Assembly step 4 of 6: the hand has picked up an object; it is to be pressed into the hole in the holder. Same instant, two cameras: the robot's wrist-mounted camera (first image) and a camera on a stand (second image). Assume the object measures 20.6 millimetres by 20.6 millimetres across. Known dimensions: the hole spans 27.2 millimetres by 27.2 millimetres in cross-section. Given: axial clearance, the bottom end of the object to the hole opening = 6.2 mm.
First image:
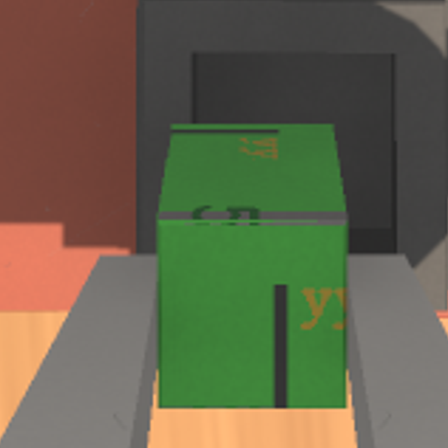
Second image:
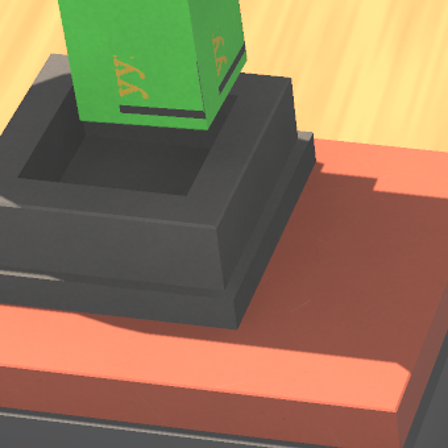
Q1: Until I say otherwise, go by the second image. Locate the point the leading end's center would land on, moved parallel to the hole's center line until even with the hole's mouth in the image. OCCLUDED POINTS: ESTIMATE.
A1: (170, 124)

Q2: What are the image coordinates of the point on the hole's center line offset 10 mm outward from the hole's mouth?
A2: (121, 83)

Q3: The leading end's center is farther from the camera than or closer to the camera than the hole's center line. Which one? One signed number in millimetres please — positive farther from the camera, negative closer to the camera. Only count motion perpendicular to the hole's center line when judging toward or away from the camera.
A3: 1.7

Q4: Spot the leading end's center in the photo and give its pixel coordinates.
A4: (165, 92)

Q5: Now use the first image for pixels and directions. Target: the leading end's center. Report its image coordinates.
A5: (252, 202)

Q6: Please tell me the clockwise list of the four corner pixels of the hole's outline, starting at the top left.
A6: (191, 51), (395, 53), (396, 260), (191, 257)

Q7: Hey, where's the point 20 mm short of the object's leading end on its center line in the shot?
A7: (252, 272)

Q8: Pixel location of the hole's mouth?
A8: (293, 155)

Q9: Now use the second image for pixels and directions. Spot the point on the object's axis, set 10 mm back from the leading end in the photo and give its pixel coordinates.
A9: (156, 36)

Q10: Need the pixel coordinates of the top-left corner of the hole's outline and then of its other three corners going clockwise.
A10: (76, 78), (238, 95), (186, 196), (17, 177)

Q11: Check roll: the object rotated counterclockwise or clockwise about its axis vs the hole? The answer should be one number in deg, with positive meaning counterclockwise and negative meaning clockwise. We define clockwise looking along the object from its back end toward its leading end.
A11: 0.0

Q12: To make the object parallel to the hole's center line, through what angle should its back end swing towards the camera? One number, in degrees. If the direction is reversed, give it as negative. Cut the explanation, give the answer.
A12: 3.1

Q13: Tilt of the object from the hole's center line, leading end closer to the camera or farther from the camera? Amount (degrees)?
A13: 3.1° closer

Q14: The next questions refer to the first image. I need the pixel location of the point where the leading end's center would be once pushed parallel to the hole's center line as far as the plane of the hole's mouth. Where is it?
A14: (253, 185)

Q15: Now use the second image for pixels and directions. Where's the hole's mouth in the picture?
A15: (129, 135)

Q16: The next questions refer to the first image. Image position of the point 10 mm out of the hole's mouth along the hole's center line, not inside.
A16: (293, 181)

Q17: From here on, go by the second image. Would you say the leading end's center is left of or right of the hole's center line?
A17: Right

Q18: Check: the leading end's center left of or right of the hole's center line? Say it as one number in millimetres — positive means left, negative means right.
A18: -6.4

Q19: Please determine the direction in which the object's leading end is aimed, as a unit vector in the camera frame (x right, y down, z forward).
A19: [0.03, 0.79, 0.61]
